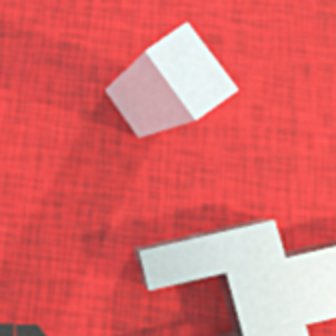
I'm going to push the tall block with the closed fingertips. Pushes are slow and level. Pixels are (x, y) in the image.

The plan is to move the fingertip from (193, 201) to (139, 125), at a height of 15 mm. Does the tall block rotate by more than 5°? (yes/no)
yes
